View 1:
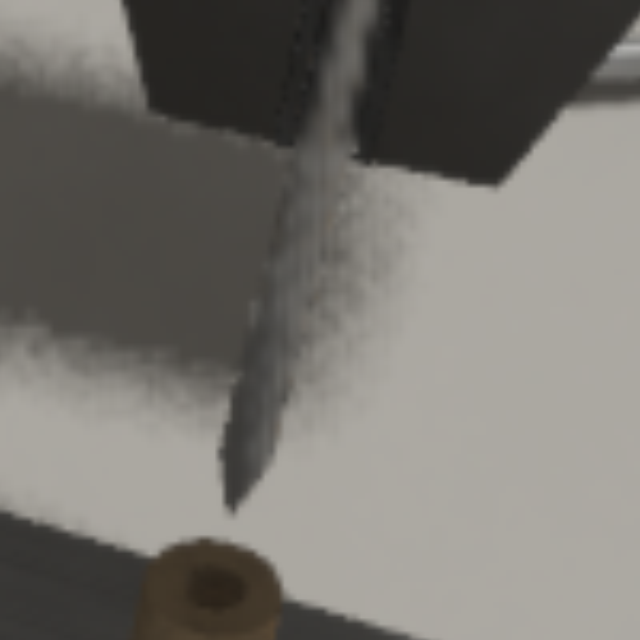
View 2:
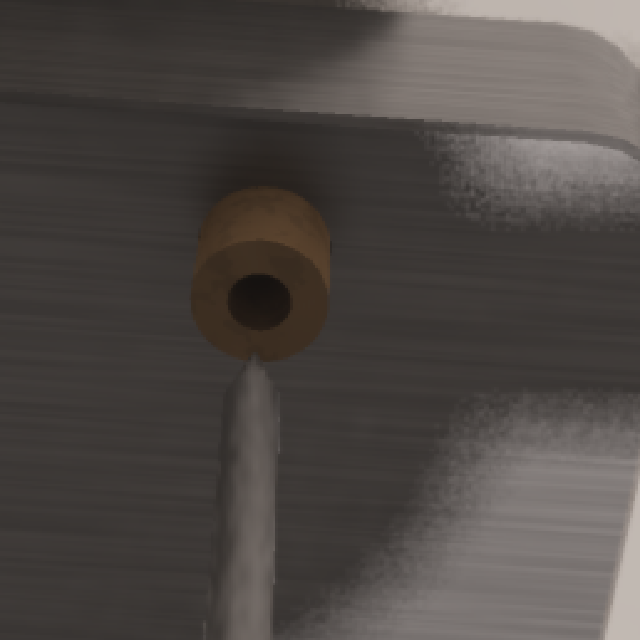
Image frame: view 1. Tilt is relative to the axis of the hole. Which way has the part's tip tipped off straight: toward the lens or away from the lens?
Away from the lens, by 2°.
